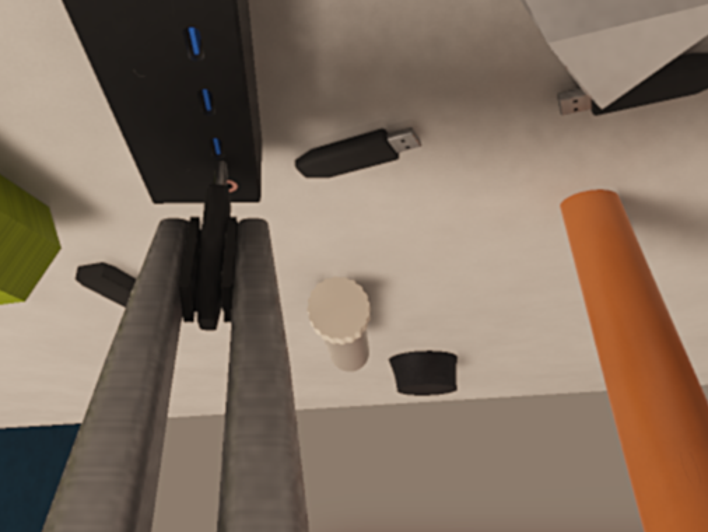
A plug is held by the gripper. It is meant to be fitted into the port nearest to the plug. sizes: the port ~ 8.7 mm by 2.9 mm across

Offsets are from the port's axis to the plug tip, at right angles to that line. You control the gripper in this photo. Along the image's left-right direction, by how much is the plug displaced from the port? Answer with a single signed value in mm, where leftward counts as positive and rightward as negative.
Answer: -1.4 mm

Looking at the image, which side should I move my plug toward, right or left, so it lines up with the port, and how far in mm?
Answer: Left, 1.4 mm

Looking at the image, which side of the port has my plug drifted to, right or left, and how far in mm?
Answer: Right, 1.4 mm

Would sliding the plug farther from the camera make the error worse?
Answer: Yes

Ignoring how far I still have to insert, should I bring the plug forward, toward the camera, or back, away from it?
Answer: I should bring it forward.
